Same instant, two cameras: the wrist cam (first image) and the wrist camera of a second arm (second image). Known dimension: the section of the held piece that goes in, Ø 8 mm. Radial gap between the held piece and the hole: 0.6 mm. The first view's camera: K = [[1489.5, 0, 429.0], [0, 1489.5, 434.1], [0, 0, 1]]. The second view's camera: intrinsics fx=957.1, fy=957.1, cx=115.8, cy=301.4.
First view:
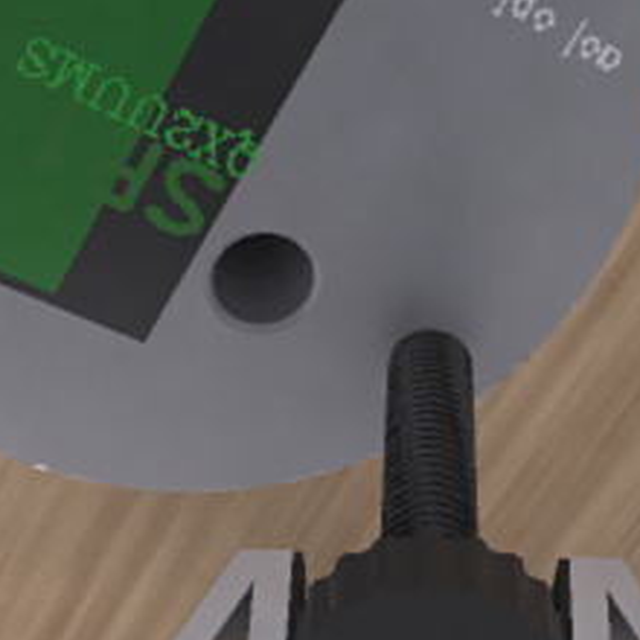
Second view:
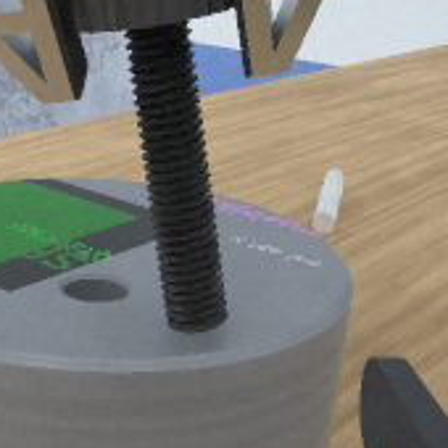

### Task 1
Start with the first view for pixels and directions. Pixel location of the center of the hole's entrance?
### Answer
(264, 282)

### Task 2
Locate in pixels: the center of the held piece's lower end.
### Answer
(430, 363)

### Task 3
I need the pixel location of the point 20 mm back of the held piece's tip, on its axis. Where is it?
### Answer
(429, 491)

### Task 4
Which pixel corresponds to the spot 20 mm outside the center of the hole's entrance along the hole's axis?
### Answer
(294, 404)

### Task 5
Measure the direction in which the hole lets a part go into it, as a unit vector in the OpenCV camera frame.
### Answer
[-0.21, -0.55, 0.81]

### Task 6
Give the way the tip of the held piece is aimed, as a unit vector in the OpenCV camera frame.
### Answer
[0.00, -0.56, 0.83]

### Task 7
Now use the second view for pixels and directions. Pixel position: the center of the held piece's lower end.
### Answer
(197, 320)

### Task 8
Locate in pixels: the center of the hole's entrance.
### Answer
(95, 287)

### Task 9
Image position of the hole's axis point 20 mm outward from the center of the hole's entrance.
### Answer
(101, 144)

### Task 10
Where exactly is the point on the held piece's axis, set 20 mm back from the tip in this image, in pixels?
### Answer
(176, 167)

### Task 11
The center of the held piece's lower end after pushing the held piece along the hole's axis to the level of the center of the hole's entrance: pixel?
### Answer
(197, 327)

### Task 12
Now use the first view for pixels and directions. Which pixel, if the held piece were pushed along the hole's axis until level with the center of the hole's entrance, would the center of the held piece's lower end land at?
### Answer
(428, 358)

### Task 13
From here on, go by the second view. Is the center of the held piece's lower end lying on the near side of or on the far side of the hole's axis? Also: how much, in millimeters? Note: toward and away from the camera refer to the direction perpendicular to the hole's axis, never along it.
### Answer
11.1 mm to the near side

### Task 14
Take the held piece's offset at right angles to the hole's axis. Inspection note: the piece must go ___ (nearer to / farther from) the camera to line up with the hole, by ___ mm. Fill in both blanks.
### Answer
Farther from, 11.1 mm

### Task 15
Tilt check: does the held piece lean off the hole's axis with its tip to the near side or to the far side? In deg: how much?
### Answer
1 degree to the near side

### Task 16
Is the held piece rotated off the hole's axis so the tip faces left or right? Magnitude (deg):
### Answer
12 degrees right

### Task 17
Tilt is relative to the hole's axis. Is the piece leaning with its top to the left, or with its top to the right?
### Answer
Top to the left

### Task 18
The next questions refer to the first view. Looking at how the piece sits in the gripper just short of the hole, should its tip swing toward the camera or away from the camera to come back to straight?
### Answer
Its tip should swing 3° toward the camera.

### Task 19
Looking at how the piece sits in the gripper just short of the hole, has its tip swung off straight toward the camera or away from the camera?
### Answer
Its tip has swung 3° away from the camera.
